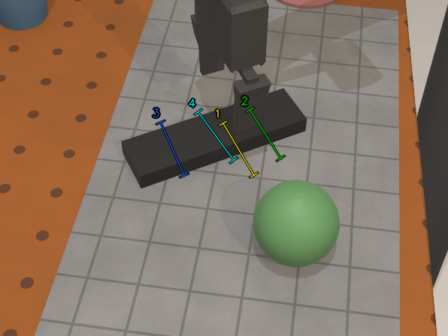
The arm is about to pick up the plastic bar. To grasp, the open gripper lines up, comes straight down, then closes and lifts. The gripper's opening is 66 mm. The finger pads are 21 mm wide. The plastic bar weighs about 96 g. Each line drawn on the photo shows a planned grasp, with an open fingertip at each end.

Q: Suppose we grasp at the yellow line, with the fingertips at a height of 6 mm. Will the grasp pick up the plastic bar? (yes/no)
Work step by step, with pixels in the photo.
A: Open fingertips: (223, 123) and (253, 175)
Way in: a finger hits the plastic bar at (212, 118).
Answer: no
